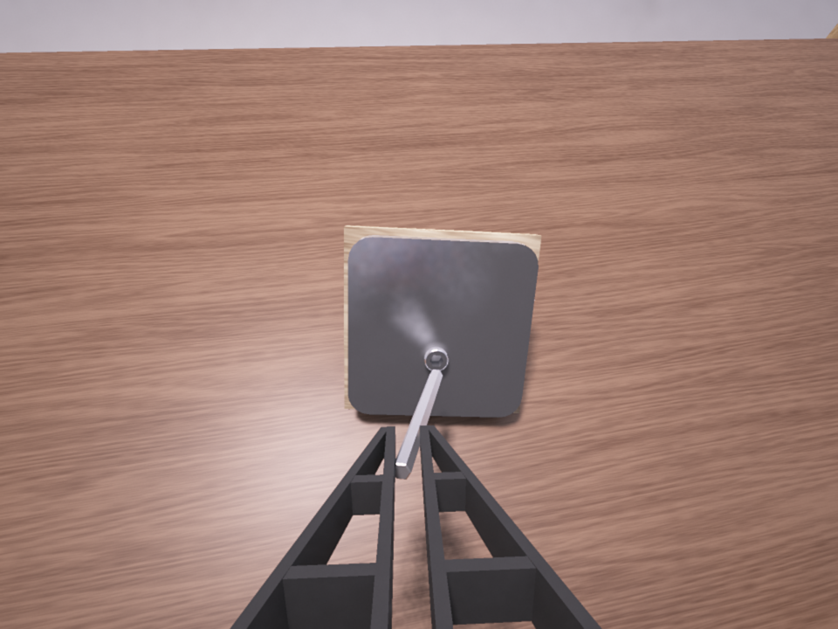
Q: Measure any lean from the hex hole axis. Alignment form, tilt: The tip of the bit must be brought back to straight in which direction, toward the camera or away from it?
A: The tip must be brought back 4° toward the camera.
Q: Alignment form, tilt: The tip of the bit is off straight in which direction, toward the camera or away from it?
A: The tip is off straight by 4° away from the camera.
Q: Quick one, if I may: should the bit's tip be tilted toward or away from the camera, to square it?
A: Toward
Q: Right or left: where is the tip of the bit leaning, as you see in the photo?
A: right
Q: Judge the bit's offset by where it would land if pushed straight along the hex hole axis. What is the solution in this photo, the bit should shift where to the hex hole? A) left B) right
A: B
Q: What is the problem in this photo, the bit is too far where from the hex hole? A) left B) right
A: A
